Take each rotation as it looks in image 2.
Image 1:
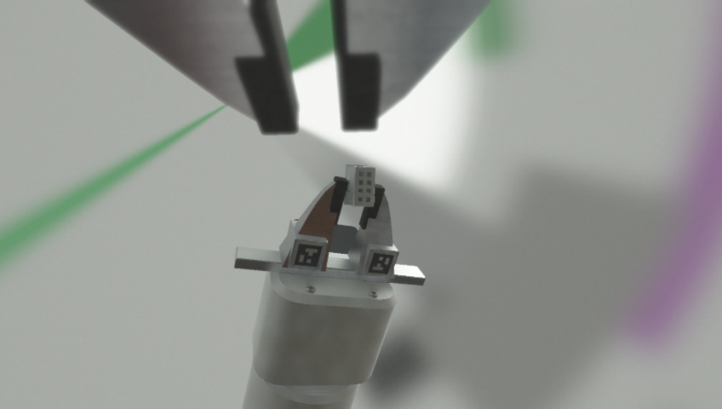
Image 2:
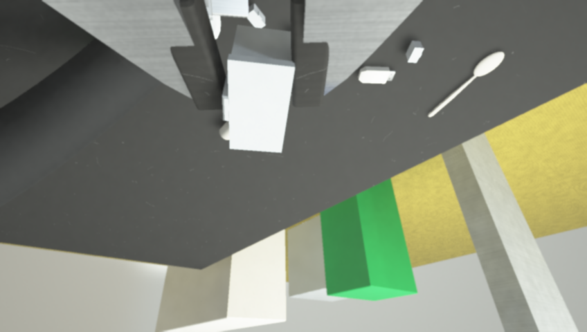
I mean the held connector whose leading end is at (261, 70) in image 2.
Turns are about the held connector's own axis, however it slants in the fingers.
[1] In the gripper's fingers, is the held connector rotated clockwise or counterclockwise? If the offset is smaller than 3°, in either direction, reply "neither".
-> Clockwise
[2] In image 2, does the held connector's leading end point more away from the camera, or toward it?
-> Away
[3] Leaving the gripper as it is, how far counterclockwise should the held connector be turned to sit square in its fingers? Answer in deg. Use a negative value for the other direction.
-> 9
